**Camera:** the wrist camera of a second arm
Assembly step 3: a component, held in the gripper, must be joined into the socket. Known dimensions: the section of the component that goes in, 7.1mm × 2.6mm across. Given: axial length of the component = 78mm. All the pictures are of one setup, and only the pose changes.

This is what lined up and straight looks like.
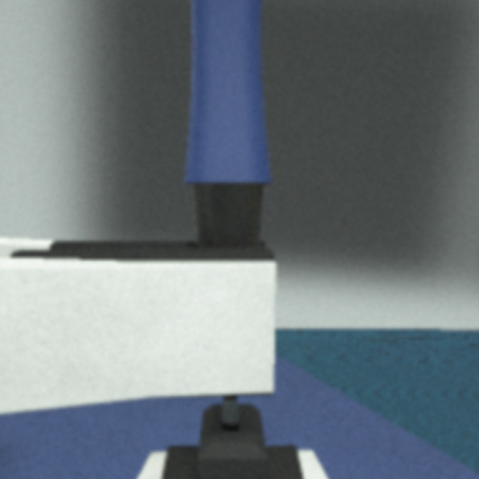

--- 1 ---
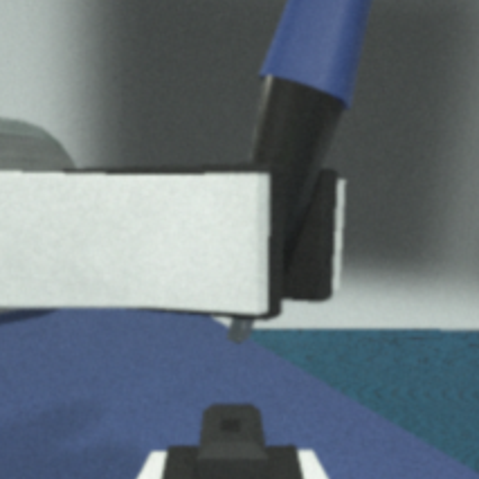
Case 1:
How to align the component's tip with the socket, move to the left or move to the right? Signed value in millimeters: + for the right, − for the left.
-1
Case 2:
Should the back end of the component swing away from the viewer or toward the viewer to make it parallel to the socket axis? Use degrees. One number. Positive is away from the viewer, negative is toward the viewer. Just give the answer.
2
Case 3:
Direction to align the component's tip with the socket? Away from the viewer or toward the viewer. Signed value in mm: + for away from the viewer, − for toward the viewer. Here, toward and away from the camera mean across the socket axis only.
-2
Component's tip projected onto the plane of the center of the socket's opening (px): (238, 421)
